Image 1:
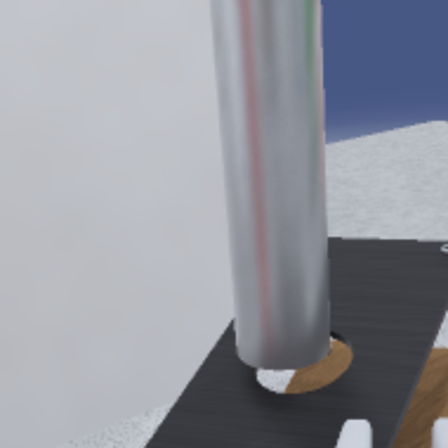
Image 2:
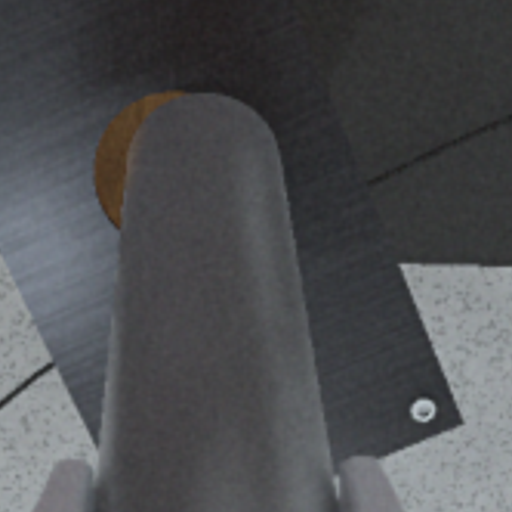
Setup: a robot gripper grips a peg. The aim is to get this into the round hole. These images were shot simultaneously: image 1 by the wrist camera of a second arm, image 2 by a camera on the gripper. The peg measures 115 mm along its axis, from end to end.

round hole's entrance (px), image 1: [303, 360]
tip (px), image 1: [284, 348]
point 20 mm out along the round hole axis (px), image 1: [286, 296]
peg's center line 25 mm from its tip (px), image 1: [279, 257]
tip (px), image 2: [203, 166]
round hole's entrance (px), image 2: [173, 173]
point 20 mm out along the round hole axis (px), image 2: [170, 195]
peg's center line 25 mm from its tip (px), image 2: [206, 235]
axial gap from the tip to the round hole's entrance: 3 mm
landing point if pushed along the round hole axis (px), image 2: [203, 163]
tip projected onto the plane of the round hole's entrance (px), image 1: [286, 357]
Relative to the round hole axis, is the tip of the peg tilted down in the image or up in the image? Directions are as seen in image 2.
up
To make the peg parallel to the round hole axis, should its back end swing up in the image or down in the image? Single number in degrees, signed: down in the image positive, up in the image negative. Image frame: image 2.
-14
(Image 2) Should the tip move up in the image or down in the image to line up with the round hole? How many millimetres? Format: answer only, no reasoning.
down, 2 mm
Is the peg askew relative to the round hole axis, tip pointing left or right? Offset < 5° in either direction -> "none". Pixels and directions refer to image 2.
none
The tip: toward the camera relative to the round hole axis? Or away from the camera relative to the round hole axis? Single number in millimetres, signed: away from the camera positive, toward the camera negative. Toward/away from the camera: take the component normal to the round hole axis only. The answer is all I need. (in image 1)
3
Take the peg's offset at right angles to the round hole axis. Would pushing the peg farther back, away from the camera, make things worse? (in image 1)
Yes
